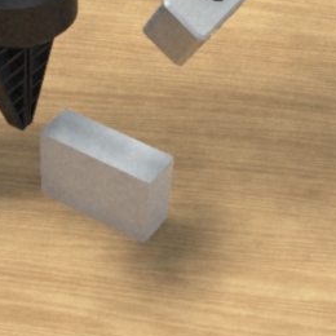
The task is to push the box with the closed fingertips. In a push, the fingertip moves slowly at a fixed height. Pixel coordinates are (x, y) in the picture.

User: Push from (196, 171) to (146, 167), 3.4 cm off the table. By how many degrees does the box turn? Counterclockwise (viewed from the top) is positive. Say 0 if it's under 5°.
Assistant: -6
